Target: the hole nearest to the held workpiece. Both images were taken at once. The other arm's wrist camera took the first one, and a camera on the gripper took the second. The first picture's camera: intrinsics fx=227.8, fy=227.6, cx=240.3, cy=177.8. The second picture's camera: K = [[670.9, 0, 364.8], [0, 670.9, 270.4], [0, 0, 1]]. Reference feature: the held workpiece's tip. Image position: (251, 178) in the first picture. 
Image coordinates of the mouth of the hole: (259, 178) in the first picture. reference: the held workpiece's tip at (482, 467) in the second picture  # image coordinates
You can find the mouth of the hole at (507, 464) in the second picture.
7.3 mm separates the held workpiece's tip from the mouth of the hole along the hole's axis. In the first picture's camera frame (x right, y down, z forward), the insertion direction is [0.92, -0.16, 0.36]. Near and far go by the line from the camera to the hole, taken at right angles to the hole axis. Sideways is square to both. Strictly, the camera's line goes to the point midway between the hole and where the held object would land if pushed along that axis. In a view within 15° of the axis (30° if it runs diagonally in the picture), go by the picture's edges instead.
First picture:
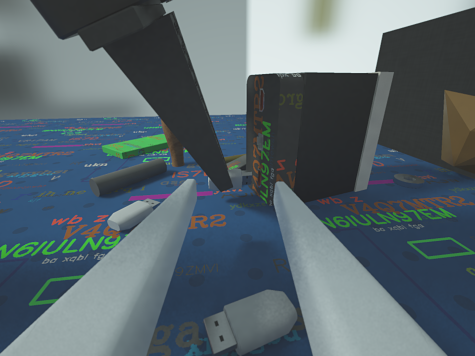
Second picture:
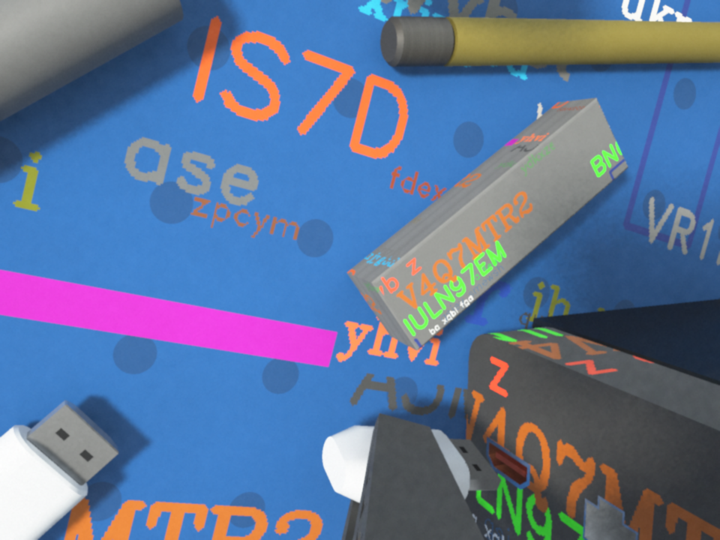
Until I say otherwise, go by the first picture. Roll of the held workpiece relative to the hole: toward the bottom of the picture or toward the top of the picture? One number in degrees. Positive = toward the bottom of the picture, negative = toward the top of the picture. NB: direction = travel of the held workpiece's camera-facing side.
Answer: 15

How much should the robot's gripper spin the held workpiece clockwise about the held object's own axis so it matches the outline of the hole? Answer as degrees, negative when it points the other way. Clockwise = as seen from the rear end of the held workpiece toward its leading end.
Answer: -15

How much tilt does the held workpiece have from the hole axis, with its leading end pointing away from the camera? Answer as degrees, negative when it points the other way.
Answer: -10
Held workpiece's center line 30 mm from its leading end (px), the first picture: (215, 181)
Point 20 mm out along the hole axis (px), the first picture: (238, 182)
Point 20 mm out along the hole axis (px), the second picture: (429, 480)
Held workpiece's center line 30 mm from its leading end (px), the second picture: (360, 464)
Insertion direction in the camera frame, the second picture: [0.92, -0.06, 0.40]
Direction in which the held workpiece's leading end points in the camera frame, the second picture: [0.90, 0.14, 0.42]
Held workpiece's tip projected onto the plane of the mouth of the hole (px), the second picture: (510, 461)
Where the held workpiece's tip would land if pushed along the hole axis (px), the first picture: (258, 176)

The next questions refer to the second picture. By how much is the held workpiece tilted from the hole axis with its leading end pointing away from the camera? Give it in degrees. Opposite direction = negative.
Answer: 6

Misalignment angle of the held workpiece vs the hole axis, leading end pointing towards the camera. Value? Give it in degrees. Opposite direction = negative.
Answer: -6

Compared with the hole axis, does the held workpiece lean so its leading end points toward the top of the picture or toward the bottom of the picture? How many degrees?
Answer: Down, 10 degrees

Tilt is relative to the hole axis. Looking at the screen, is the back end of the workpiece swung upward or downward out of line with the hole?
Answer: upward
